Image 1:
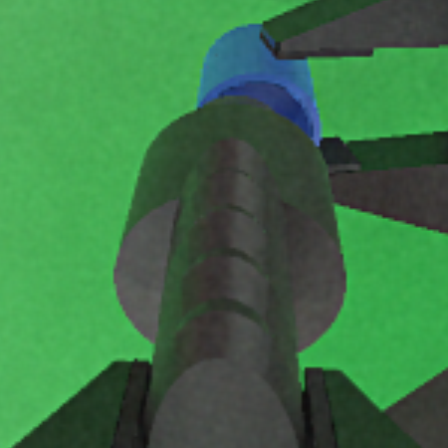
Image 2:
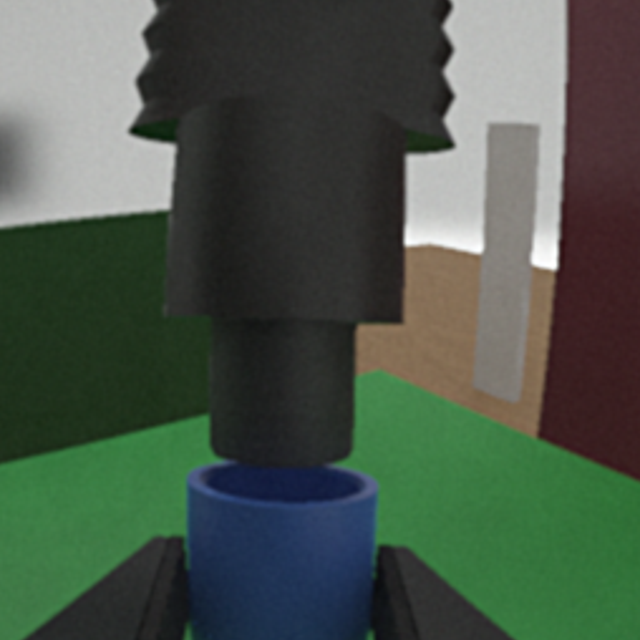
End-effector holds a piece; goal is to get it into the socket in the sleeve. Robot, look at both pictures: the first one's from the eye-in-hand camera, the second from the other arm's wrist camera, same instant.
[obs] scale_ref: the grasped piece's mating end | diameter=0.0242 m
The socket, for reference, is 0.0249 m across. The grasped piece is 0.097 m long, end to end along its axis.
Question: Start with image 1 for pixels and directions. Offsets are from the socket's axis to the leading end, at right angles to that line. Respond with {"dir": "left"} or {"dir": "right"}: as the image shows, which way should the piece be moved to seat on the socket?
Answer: {"dir": "right"}
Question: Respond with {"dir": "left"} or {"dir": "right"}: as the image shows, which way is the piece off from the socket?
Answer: {"dir": "left"}
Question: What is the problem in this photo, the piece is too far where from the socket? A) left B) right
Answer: A
